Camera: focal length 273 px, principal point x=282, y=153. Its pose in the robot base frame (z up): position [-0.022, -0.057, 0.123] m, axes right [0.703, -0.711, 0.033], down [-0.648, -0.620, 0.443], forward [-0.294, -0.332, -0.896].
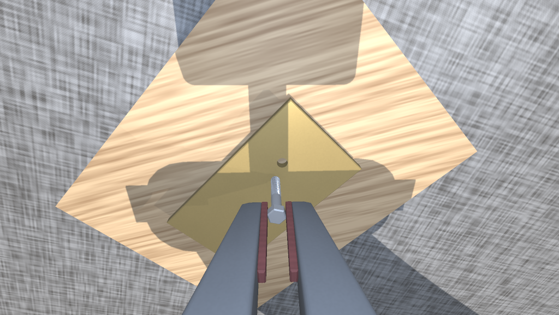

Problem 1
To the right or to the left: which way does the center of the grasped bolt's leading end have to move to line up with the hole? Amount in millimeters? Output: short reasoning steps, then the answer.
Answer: Tip at x=275, y=179, hole at x=282, y=162
Gap along the axis ≈ 2.1 mm
Pushed straight in, it lands at x=275, y=177
Its miss has a component of 7.5 px to the left
Scale that way ≈ 2.32 px/mm
Offset = 7.5 / 2.32 = 3.2 mm
Answer: 3.2 mm right
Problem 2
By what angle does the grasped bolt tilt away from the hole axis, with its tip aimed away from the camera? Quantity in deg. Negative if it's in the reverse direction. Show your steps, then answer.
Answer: If it were straight, the grasped bolt would be seen about 32° from end-on
It's seen about 32° from end-on
Its rear end leans 32 - 32 = 0°
Answer: 0
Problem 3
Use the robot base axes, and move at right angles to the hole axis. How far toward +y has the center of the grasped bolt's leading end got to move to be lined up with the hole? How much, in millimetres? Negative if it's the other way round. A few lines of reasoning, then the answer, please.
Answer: Move to the right ≈ 3.2 mm, along [0.73, -0.69, 0.00]
Move further from the camera ≈ -7.0 mm, along [-0.69, -0.73, 0.00]
y: 3.2 × -0.69 + -7.0 × -0.73 = 2.9 mm
Answer: 2.9
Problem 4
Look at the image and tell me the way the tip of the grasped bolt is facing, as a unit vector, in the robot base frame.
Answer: [-0.01, 0.01, -1.00]
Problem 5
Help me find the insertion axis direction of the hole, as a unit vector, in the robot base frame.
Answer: [0.00, 0.00, -1.00]
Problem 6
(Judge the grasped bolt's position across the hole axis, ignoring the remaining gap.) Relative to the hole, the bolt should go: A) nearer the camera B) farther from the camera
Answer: A
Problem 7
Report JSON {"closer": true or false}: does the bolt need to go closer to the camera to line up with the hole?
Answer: {"closer": true}
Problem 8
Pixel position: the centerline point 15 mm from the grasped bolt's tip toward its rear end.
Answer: x=276, y=200
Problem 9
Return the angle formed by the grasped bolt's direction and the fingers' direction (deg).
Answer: 1
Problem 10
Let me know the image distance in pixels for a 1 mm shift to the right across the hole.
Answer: 2.3
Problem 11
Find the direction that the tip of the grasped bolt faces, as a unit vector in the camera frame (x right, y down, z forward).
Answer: [-0.04, -0.44, 0.90]
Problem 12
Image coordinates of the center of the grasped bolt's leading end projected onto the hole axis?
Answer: x=282, y=165
